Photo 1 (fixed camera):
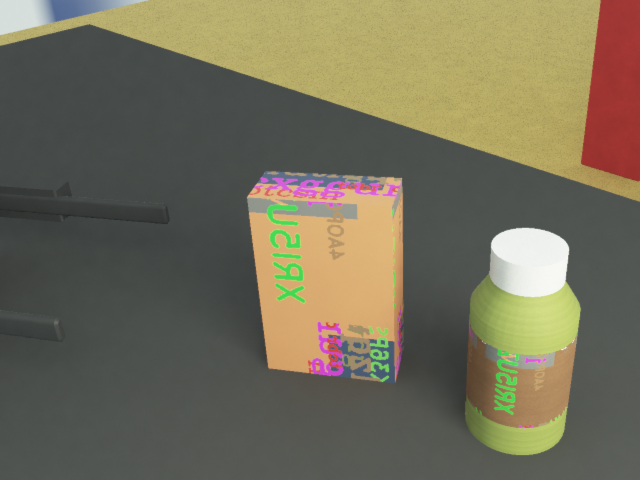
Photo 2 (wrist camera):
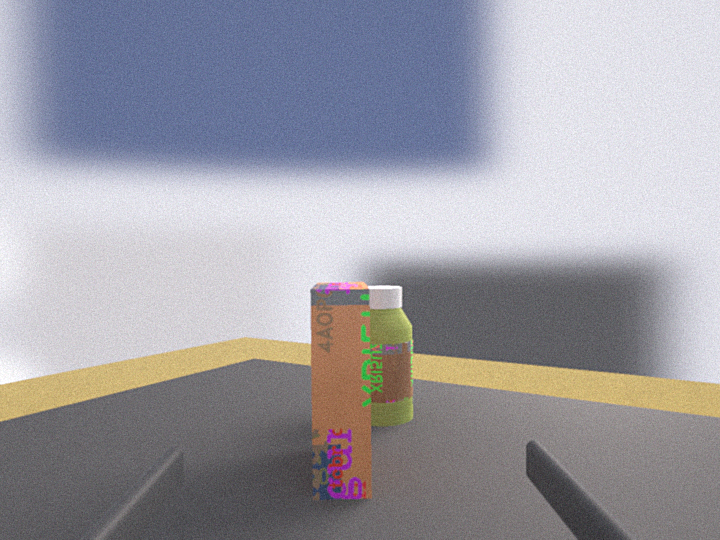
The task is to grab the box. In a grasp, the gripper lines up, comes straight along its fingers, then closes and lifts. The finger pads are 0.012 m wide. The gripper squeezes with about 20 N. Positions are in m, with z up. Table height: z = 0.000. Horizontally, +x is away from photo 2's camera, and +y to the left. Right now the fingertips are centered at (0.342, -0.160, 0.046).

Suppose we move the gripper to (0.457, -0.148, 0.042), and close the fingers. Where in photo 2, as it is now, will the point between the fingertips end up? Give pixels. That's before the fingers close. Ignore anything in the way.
(334, 380)

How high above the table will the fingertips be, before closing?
0.042 m

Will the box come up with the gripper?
Yes.
